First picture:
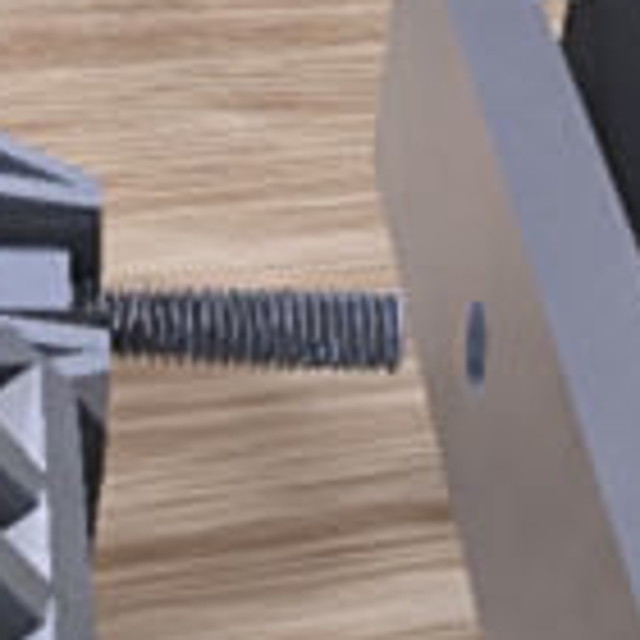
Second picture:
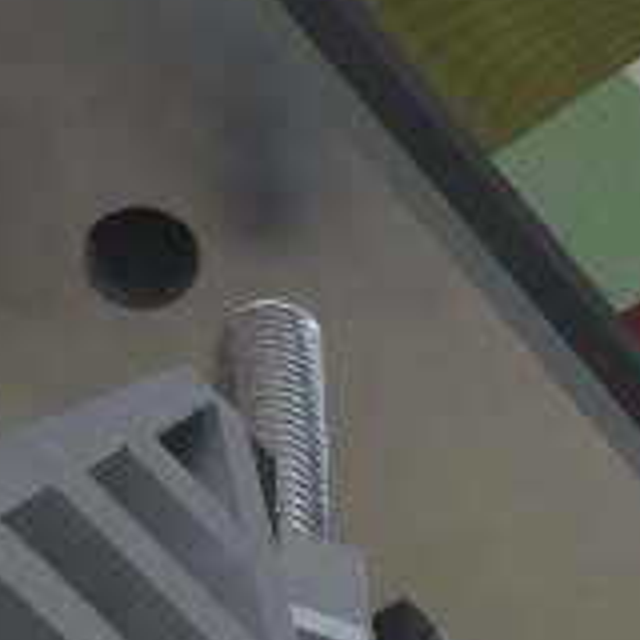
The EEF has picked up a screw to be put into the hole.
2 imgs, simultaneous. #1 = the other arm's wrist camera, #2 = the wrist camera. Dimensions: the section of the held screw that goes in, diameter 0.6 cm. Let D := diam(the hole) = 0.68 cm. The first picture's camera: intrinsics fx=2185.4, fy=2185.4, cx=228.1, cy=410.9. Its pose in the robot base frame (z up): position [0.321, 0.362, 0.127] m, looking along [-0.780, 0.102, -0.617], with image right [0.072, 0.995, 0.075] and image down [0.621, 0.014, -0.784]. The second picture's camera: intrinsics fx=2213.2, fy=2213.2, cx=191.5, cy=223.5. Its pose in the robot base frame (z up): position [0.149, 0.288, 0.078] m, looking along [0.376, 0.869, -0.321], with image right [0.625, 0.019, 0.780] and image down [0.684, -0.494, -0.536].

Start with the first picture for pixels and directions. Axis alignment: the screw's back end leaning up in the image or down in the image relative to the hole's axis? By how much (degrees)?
1 degree up
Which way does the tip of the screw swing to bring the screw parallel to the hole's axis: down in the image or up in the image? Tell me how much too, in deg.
1 degree up
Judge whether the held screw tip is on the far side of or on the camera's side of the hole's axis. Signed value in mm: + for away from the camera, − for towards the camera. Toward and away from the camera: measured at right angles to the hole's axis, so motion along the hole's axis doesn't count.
-7.3
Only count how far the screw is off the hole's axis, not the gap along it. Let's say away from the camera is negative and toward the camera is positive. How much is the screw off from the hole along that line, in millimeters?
+7.3 mm
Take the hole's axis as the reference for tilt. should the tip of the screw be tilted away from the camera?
yes
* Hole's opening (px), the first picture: (476, 345)
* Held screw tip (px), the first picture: (398, 332)
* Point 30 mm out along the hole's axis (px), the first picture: (62, 338)
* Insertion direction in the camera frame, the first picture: [0.99, 0.01, 0.10]
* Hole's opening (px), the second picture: (140, 259)
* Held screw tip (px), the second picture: (269, 343)
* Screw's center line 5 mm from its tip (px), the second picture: (268, 393)
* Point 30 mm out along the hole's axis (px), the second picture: (114, 598)
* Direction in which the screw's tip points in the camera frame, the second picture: [0.04, -0.48, 0.88]
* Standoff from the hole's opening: 7.0 mm
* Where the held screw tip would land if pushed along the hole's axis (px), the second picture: (268, 276)
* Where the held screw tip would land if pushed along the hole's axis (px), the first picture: (498, 334)
